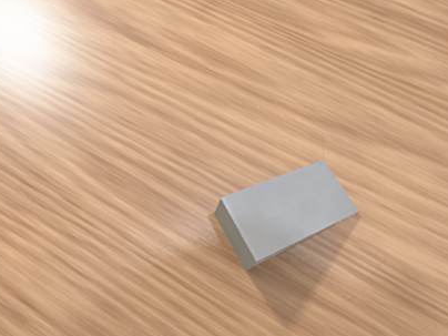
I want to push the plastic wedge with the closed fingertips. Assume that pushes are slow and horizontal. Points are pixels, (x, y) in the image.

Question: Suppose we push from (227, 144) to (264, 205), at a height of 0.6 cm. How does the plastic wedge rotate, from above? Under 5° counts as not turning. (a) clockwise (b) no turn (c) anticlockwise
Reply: b

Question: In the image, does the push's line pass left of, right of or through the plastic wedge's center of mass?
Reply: Through it

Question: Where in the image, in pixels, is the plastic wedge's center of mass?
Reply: (274, 216)

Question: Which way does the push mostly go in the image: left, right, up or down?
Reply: down
